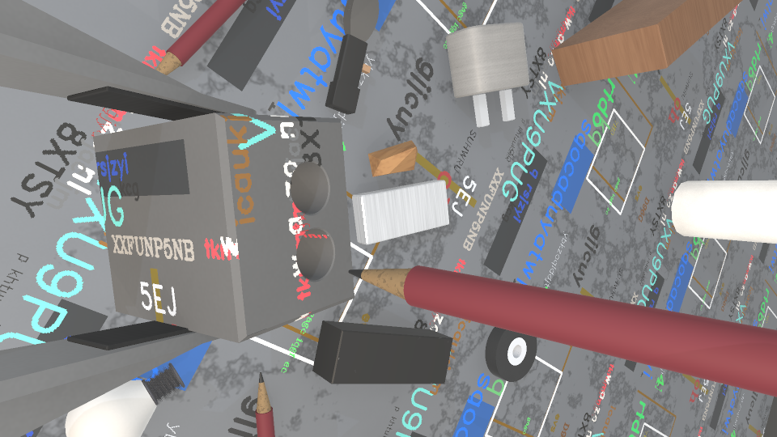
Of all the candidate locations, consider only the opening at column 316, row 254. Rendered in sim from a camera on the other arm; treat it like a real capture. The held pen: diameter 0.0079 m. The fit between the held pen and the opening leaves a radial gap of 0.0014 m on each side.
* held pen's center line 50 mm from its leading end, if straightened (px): [591, 295]
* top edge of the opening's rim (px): [319, 228]
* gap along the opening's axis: 2.1 mm
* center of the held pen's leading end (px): [349, 271]

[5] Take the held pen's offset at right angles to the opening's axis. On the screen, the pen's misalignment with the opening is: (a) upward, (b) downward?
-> (b) downward
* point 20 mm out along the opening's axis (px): [395, 260]

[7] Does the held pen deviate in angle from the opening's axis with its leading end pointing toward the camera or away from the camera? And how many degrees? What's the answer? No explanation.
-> away, 3 degrees

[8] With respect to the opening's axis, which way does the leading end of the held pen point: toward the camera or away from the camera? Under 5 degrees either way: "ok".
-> ok
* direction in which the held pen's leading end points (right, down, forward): [-0.75, -0.09, 0.65]
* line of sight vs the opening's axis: 45 degrees

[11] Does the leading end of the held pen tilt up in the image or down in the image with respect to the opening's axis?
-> up
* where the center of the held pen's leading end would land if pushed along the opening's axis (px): [342, 270]
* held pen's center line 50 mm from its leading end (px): [583, 321]

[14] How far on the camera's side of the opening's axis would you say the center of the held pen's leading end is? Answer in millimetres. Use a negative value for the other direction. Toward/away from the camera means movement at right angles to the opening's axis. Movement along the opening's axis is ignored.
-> -8.4

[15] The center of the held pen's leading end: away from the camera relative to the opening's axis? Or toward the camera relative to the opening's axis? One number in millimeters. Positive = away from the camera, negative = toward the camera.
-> 8.4
